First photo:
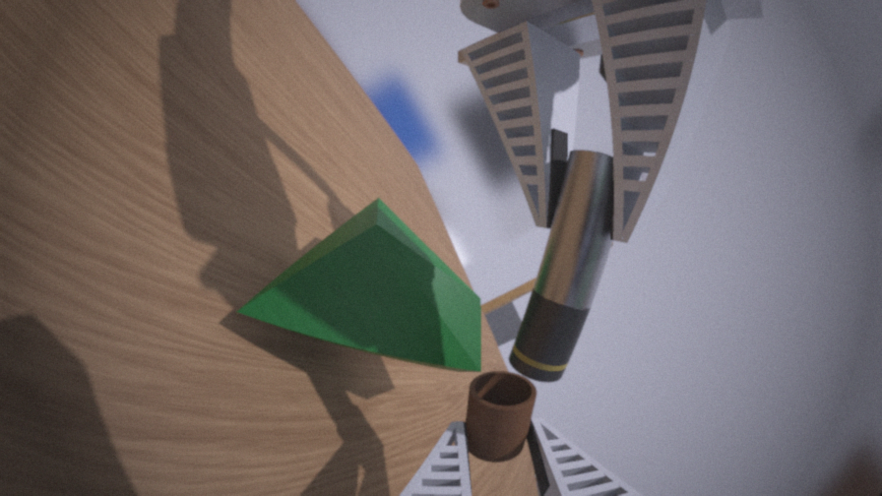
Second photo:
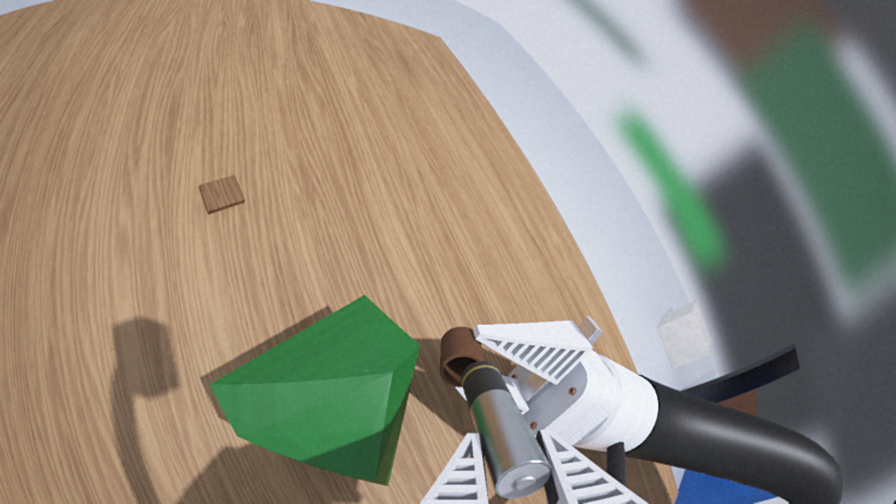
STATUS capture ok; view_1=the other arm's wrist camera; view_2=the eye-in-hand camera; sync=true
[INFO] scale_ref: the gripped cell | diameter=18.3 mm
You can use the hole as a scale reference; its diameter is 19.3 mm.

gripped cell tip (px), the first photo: [535, 366]
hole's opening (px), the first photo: [503, 388]
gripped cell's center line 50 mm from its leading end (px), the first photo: [588, 210]
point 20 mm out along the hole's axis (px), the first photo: [511, 335]
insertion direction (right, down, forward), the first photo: [-0.04, 0.98, 0.17]
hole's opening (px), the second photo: [462, 371]
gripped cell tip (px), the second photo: [480, 377]
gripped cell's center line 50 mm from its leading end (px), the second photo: [510, 450]
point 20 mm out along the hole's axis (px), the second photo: [464, 399]
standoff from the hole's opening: 10.4 mm
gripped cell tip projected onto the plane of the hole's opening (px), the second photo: [478, 363]
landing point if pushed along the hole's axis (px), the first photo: [530, 392]

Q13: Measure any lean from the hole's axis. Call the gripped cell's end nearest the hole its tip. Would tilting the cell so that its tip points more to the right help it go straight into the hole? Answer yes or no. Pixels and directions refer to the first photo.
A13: yes

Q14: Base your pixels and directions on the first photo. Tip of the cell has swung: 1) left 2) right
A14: 1

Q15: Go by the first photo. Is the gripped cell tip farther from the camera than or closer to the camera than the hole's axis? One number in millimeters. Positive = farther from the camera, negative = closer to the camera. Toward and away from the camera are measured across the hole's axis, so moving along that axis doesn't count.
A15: -0.5

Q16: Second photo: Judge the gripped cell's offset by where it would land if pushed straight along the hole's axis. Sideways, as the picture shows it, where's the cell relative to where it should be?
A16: Too far right
